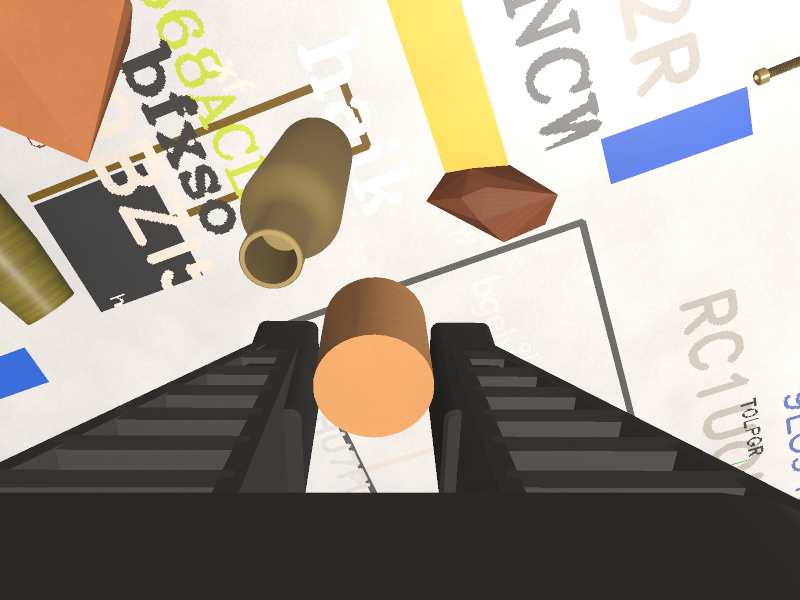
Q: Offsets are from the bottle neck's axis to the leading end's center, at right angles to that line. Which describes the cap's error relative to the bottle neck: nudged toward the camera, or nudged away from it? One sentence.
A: It's nudged away from the camera.
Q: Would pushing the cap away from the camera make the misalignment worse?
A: Yes
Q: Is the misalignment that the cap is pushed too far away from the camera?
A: Yes
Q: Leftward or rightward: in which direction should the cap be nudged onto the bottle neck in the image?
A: Leftward
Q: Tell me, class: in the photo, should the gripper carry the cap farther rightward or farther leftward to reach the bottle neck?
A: It should carry it farther leftward.
